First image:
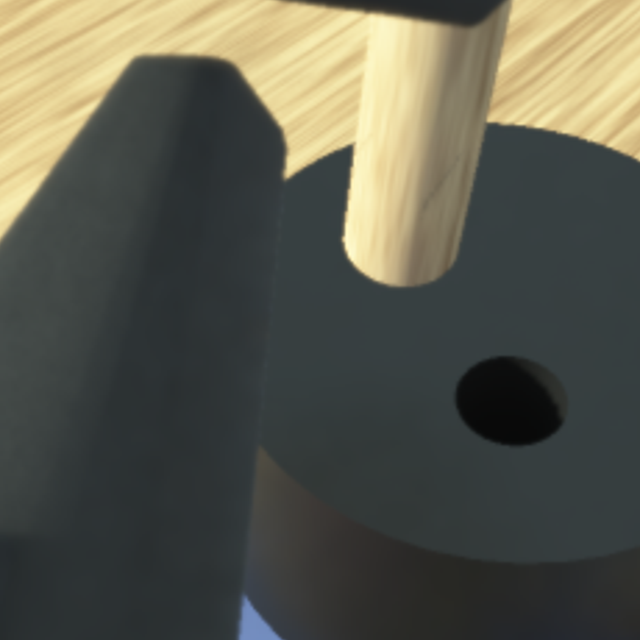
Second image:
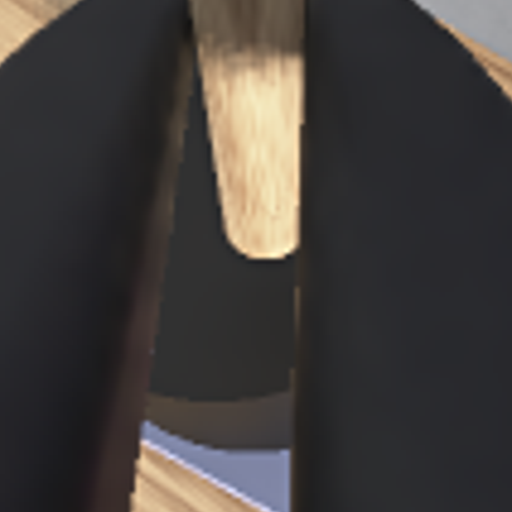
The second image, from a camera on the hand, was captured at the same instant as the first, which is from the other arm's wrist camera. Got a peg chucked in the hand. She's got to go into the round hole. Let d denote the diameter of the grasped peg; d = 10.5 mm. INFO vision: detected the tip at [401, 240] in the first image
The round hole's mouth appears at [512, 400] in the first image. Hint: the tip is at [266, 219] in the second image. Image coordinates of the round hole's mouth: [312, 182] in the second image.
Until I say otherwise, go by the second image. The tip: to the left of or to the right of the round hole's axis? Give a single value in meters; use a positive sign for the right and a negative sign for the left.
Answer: -0.0074
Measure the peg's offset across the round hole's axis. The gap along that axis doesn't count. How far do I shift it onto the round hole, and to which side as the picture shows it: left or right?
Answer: 7.4 mm to the right
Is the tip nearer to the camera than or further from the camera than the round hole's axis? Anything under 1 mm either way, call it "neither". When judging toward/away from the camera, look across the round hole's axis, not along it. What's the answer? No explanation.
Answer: nearer
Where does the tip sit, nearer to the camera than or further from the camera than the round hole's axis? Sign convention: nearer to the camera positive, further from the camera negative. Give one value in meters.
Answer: 0.0107
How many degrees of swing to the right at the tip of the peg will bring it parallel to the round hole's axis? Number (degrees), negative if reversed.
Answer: 7
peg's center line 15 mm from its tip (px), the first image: [420, 133]
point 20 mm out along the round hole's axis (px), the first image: [540, 263]
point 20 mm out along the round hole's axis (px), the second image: [292, 120]
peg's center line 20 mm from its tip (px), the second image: [260, 148]
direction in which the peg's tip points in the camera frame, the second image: [0.00, 0.52, 0.86]
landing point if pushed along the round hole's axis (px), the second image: [287, 269]
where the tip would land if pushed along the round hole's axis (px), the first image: [387, 365]
